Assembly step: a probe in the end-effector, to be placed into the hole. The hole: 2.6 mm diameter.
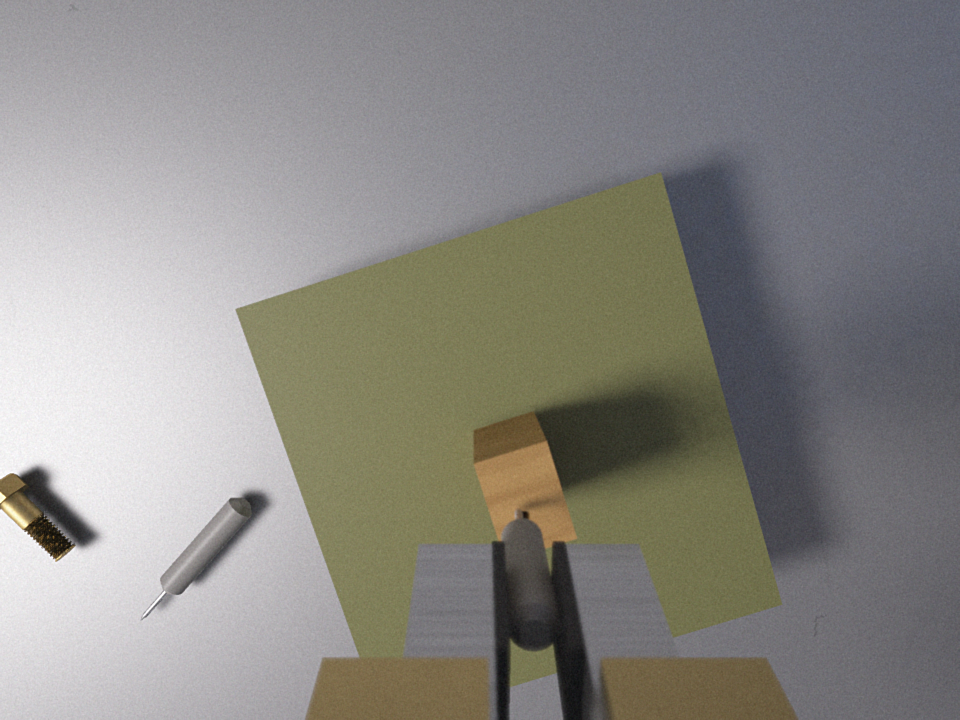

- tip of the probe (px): [517, 508]
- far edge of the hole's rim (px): [525, 521]
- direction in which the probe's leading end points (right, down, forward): [0.00, -0.18, 0.98]
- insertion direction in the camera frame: [-0.01, -0.12, 0.99]

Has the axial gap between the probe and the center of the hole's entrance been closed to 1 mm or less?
yes
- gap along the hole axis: 0.2 mm
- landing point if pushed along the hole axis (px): [517, 508]

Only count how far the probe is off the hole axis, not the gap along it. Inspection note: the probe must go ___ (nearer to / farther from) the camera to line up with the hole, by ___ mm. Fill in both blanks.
Farther from, 2.3 mm

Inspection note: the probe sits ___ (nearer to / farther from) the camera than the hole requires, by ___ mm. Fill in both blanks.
Nearer to, 2.3 mm

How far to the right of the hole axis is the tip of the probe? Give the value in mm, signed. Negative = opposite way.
-1.3

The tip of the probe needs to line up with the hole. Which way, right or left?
right

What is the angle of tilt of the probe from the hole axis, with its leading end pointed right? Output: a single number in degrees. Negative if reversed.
1

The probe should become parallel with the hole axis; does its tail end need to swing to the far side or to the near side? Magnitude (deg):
near side, 4 deg

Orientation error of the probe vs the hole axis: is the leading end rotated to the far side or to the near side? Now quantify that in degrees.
near side, 4 deg
